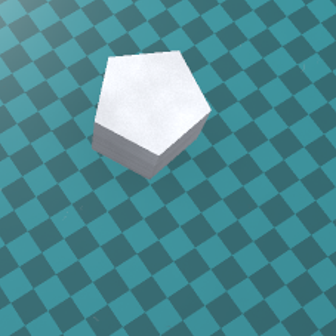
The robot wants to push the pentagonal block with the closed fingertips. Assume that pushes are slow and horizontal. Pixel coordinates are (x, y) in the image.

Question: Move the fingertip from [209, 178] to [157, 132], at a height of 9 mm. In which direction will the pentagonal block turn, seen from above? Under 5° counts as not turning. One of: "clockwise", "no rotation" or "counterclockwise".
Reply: no rotation
